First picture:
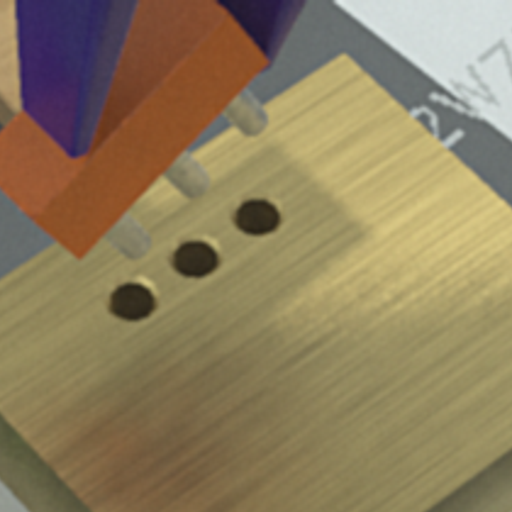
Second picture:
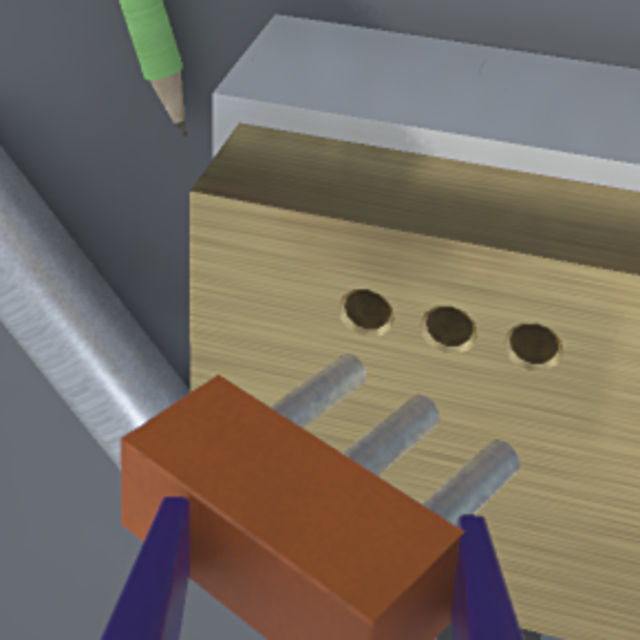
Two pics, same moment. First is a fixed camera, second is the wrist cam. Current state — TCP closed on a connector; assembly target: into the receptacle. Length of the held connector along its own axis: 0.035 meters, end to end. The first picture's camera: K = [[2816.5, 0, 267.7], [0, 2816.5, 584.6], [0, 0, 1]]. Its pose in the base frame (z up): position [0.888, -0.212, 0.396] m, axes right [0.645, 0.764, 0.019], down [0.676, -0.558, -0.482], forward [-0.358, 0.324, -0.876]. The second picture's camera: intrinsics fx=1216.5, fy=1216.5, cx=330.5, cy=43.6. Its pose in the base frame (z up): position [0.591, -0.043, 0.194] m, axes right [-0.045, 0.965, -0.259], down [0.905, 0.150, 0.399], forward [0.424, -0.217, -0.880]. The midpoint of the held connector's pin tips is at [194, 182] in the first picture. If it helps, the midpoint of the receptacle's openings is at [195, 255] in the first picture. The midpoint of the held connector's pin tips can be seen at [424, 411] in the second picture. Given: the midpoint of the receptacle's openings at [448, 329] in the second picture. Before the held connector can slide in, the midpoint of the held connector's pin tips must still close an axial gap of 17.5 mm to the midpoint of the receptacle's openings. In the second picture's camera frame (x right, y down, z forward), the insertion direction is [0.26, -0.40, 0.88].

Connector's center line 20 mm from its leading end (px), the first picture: [142, 130]
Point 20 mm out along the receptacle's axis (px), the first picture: [194, 173]
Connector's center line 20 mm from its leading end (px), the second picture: [324, 494]
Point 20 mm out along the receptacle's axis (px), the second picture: [421, 425]
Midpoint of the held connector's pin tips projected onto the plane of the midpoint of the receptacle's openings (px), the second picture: [448, 328]
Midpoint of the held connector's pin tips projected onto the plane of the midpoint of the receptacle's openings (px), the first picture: [194, 254]

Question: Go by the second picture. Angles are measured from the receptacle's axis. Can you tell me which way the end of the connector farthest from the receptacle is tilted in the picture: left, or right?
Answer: Left
